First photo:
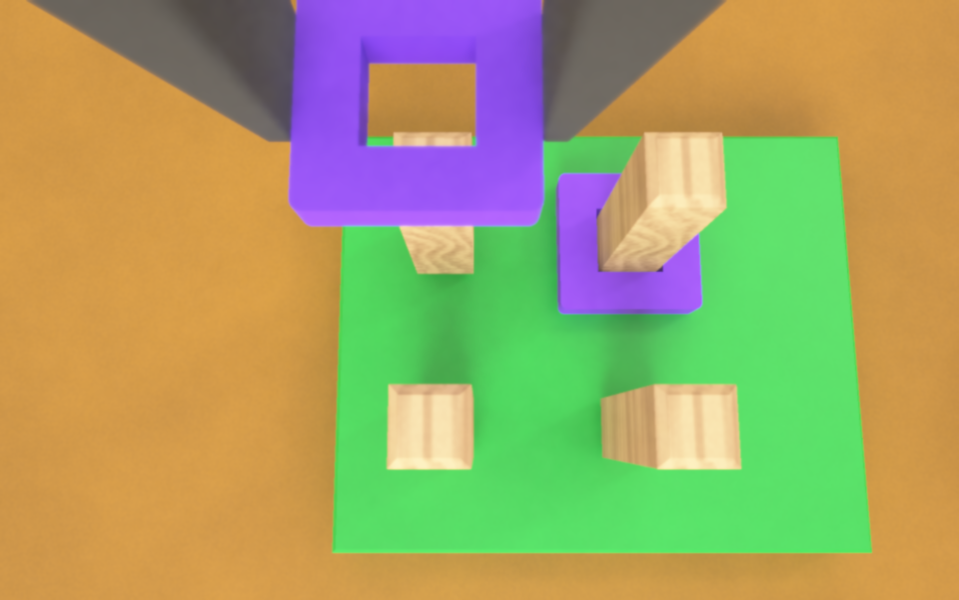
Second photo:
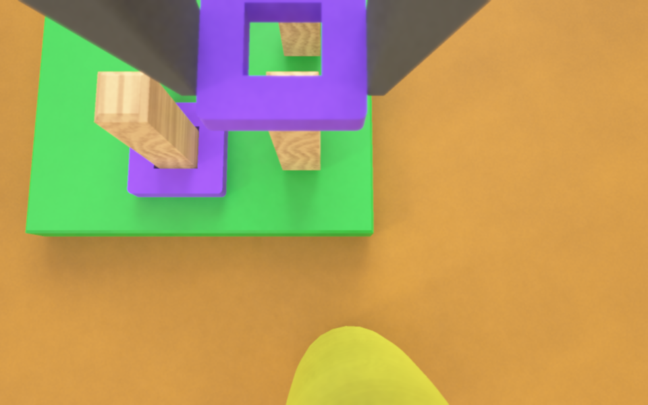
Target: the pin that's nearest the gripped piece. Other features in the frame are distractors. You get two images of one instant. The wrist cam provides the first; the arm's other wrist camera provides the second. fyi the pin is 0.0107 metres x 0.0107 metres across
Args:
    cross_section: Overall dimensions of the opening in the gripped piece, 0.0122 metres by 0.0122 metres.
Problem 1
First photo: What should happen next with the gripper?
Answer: It's lined up and straight, so guide it straight on.
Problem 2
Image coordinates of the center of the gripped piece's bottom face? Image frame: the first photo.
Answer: (422, 114)
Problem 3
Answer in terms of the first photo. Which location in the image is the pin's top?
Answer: (431, 166)
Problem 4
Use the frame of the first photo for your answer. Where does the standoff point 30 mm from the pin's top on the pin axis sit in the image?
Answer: (412, 60)
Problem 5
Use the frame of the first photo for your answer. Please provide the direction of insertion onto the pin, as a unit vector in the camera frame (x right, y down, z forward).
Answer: [0.00, 0.17, 0.99]
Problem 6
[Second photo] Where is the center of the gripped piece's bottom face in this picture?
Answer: (285, 56)
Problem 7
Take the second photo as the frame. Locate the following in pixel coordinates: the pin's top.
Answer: (291, 94)
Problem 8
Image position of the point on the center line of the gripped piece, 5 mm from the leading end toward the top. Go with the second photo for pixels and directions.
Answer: (283, 42)
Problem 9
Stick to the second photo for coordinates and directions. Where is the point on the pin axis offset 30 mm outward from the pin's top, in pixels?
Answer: (278, 18)
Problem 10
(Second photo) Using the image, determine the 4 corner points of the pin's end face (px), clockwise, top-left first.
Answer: (272, 75), (311, 75), (311, 113), (271, 113)
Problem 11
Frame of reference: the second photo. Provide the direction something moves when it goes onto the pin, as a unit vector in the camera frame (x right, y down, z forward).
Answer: [0.00, 0.16, 0.99]
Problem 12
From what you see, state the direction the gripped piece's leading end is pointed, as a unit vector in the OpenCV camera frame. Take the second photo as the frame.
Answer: [0.00, 0.16, 0.99]
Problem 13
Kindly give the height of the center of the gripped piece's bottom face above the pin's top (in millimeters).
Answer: 17.3
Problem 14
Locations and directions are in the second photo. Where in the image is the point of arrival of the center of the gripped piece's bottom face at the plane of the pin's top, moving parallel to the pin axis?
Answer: (291, 94)
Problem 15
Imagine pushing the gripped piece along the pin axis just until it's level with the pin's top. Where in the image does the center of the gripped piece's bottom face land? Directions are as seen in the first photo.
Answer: (431, 166)
